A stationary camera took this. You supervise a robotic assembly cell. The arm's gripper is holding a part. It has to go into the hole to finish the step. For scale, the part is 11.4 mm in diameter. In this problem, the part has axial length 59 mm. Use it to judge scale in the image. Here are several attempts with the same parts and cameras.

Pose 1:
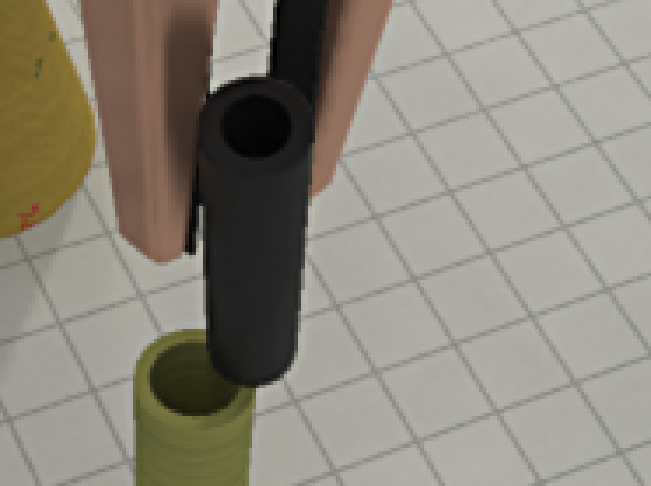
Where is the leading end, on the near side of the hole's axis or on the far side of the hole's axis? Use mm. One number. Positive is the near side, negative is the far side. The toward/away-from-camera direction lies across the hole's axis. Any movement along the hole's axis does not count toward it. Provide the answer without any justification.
-3.1
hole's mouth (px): x=195, y=378

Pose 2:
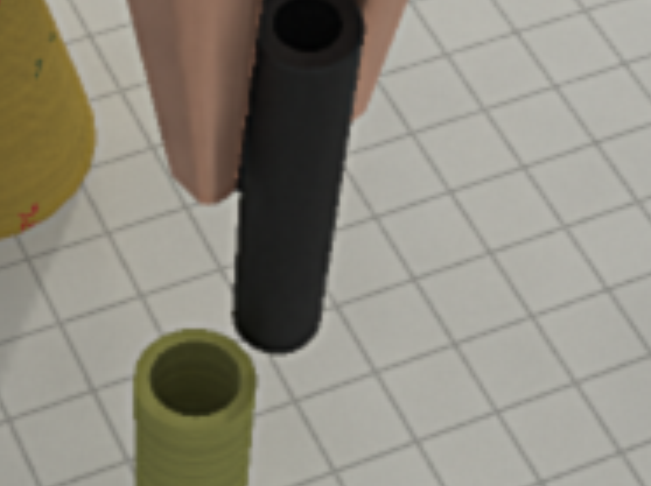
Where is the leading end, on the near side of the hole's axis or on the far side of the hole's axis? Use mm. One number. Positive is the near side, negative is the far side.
-7.2
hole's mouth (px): x=195, y=378

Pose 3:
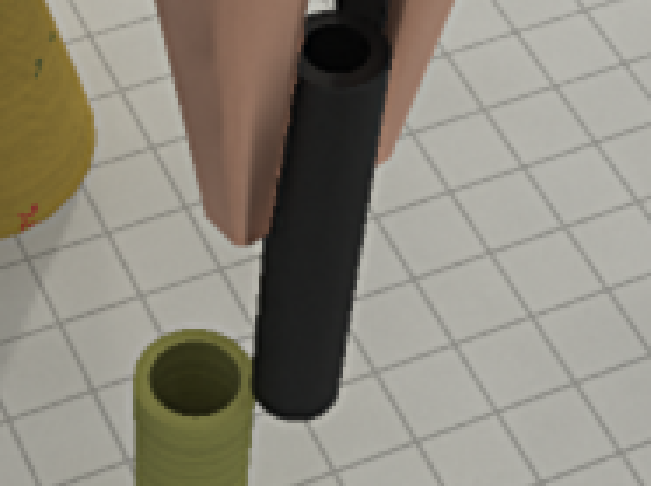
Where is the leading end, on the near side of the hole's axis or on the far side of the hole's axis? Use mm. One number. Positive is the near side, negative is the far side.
0.3
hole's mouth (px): x=195, y=378
